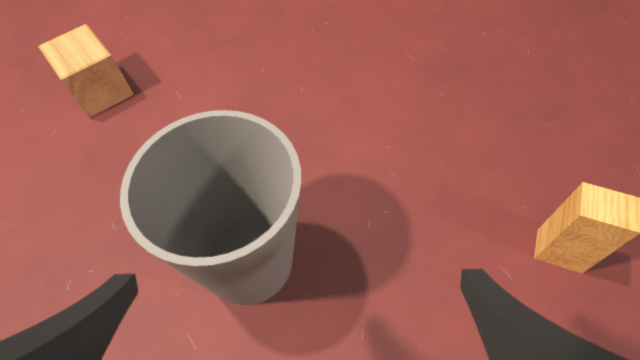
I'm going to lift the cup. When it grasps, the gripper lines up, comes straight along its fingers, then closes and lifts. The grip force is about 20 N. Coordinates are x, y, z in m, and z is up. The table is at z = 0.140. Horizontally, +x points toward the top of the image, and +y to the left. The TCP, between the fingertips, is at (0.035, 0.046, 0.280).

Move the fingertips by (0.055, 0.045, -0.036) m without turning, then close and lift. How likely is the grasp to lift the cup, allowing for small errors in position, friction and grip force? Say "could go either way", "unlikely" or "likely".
could go either way

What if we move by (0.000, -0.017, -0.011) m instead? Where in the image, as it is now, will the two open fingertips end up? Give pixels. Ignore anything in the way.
(198, 292) and (503, 288)

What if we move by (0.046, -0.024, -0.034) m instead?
(245, 202) and (480, 198)
